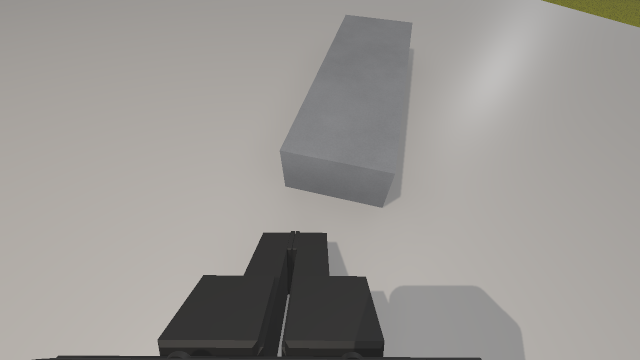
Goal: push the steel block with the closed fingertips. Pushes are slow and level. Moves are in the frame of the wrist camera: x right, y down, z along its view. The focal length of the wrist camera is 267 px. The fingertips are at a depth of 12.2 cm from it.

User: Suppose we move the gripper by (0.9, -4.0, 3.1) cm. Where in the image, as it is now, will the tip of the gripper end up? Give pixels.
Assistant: (316, 167)

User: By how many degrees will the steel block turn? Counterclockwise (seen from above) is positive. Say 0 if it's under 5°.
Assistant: 0
